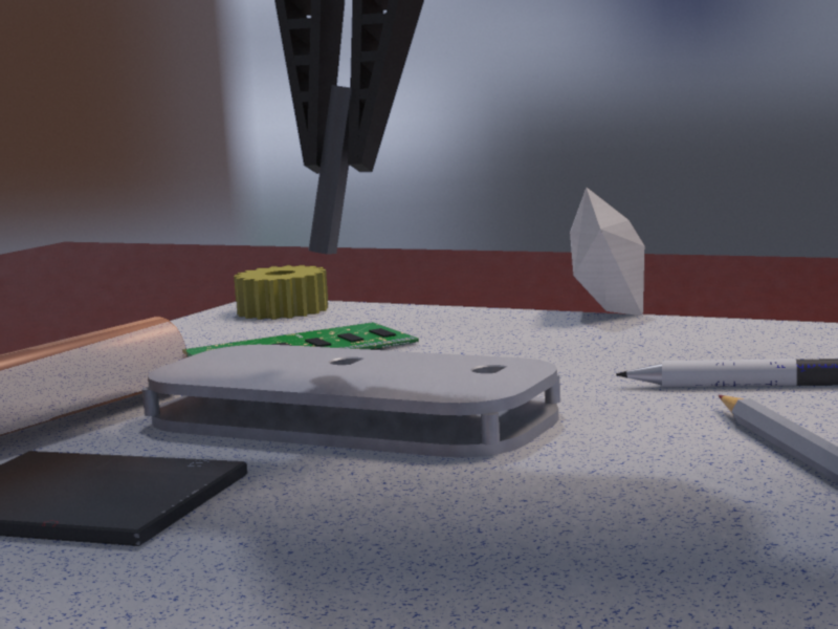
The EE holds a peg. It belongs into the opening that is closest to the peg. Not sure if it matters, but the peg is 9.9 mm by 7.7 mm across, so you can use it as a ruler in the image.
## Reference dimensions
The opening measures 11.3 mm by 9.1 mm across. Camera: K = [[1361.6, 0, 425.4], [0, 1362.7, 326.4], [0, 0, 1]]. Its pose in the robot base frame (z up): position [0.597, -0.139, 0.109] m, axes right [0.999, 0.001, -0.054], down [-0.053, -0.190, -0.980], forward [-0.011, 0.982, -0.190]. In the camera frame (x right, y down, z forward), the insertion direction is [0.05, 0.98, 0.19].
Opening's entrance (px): [347, 361]
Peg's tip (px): [323, 252]
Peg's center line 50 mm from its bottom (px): [346, 94]
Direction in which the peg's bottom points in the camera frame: [-0.15, 0.98, 0.12]
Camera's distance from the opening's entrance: 44.1 cm
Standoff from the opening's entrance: 35.9 mm
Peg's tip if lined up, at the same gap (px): [339, 251]
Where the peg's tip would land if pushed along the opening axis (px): [331, 362]

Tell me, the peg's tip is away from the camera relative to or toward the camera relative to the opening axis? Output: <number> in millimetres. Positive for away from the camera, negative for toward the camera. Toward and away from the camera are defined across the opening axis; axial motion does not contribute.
-1.0

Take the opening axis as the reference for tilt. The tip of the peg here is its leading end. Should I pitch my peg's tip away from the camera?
Yes.

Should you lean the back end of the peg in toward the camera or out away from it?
toward

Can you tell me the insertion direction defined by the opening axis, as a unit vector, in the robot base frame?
[0.00, 0.00, -1.00]

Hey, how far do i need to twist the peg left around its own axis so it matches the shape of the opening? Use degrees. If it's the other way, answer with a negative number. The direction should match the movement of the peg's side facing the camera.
9

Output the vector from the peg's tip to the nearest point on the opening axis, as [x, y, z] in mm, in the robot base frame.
[5.0, 1.4, 0.0]

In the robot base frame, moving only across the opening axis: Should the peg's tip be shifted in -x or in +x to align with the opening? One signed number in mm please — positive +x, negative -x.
5.0

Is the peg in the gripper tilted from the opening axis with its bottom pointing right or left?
Left

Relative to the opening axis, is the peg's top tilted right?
Yes

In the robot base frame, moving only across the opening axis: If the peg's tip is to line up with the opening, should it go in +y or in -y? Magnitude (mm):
+y, 1.4 mm
